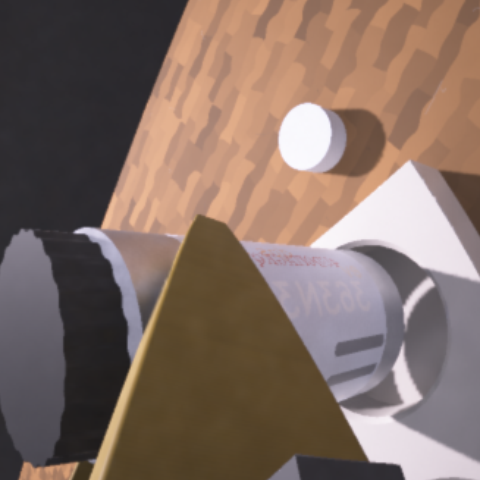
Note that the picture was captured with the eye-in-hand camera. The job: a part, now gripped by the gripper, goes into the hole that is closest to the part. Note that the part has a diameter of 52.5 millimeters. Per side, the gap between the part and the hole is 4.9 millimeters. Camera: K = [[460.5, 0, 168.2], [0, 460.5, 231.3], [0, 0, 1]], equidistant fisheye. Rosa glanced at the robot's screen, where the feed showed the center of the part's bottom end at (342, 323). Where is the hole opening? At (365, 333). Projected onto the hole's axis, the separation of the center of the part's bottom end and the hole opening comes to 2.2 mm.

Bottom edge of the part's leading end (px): (353, 388)
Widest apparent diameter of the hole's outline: 174 px
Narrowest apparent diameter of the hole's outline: 146 px
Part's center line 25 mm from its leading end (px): (300, 328)
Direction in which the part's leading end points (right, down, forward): [0.82, 0.08, 0.57]
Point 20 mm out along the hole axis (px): (333, 341)
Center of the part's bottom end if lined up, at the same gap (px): (361, 334)
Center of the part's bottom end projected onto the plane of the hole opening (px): (345, 322)
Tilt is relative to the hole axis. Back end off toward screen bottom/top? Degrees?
Toward screen top, 2°
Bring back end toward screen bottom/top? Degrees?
Toward screen bottom, 2°
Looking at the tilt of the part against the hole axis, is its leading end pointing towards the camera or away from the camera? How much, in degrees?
1 degree away
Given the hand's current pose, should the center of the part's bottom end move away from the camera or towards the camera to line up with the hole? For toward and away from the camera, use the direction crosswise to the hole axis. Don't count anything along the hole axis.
Towards
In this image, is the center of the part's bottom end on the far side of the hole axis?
Yes
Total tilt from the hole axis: 3 degrees
